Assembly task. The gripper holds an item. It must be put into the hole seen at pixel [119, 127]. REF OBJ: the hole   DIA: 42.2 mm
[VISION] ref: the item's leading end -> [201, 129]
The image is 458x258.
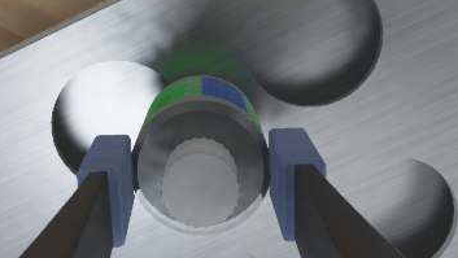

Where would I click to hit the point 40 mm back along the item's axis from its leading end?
[200, 175]
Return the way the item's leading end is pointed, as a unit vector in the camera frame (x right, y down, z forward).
[0.03, -0.17, 0.98]
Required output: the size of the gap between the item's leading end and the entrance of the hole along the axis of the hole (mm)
1.7 mm
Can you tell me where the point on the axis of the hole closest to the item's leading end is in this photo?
[118, 129]
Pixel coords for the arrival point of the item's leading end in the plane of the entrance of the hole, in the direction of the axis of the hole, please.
[201, 127]
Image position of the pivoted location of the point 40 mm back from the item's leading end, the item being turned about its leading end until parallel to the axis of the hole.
[205, 180]
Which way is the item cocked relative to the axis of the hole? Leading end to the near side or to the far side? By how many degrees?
far side, 1°
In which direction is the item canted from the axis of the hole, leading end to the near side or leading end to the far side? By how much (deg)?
far side, 1°
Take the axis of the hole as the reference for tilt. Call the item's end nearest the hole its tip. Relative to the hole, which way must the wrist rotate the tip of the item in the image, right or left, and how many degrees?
Left, 2 degrees
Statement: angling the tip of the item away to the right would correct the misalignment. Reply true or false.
false
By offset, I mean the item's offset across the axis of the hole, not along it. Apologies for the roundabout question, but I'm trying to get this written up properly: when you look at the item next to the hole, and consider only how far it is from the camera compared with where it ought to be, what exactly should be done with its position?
Move it farther from the camera
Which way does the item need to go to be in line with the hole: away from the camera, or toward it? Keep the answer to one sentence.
It needs to go away from the camera.
